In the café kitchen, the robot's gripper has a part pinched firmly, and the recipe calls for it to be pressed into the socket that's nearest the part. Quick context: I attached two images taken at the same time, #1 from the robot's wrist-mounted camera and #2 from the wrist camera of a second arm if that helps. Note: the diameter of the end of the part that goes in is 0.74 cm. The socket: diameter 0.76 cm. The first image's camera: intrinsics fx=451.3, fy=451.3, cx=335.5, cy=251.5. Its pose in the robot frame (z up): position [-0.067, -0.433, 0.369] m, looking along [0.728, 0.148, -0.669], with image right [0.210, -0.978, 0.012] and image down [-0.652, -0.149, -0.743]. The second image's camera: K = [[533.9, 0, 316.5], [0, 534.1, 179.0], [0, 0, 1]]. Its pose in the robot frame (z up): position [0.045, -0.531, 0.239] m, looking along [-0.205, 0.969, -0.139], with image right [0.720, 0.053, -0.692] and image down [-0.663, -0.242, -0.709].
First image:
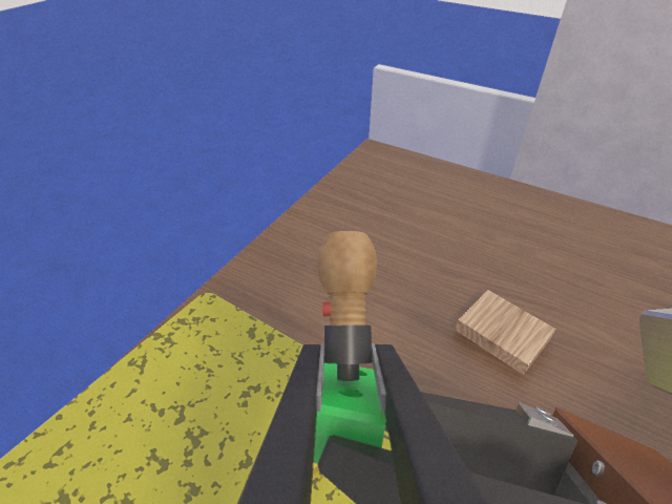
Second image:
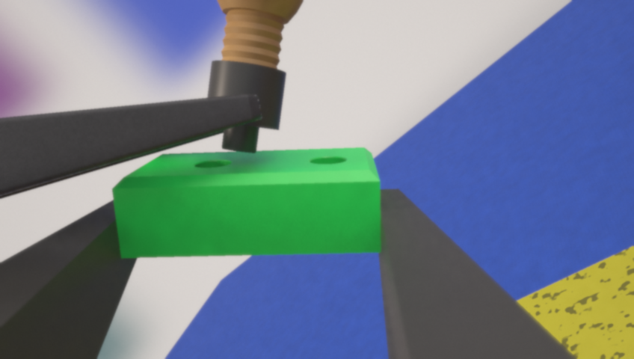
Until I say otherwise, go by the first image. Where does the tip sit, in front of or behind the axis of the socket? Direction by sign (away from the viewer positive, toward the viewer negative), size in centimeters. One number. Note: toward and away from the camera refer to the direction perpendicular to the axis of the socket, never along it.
0.55
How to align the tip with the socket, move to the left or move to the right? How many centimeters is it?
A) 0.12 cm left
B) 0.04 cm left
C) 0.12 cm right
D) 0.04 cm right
C
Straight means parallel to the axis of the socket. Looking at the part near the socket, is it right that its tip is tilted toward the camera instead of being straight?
Yes
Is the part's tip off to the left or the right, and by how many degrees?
The right, 9.5°
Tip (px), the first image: (348, 379)
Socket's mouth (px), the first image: (350, 392)
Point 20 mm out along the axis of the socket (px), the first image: (359, 329)
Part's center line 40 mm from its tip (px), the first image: (347, 258)
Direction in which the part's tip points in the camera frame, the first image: [0.01, 0.99, -0.17]
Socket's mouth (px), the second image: (212, 163)
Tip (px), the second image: (238, 151)
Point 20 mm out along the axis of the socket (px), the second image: (204, 66)
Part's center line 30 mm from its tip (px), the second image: (256, 7)
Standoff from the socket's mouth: 0.22 cm
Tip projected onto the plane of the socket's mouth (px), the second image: (239, 161)
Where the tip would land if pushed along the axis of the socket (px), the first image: (347, 386)
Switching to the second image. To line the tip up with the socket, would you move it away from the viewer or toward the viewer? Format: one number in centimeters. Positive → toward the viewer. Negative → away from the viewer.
0.03
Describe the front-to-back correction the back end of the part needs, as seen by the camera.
Leaning toward the camera
